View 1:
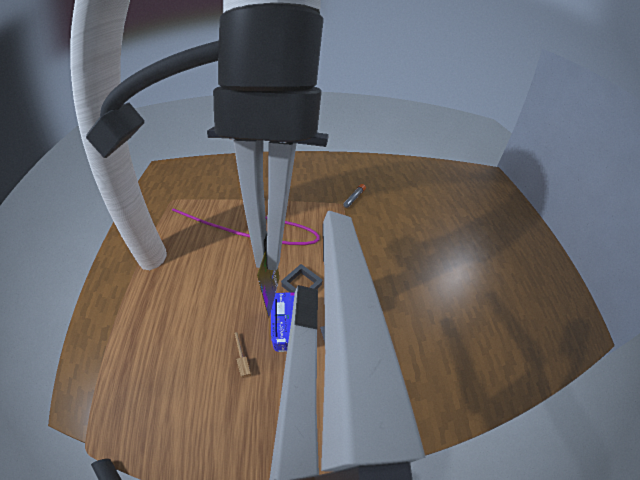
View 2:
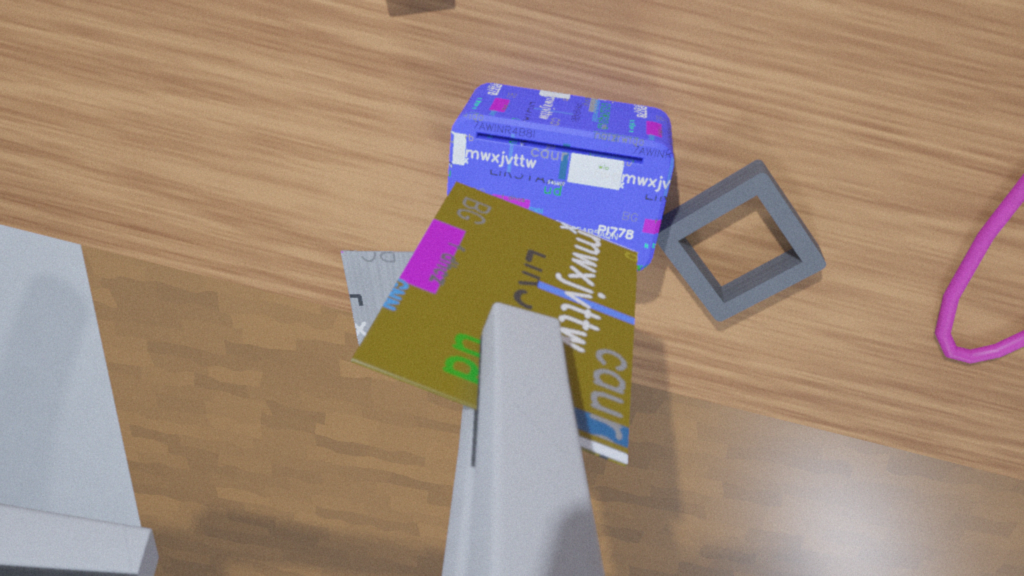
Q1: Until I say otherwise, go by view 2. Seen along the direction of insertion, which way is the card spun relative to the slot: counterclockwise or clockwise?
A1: It's spun clockwise.
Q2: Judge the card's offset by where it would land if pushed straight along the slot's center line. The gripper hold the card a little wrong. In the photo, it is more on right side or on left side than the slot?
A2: Right side
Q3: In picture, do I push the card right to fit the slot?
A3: No
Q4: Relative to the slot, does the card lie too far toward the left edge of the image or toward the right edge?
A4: It lies too far toward the right edge.
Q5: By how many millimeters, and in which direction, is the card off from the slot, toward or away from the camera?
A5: 1 mm away from the camera
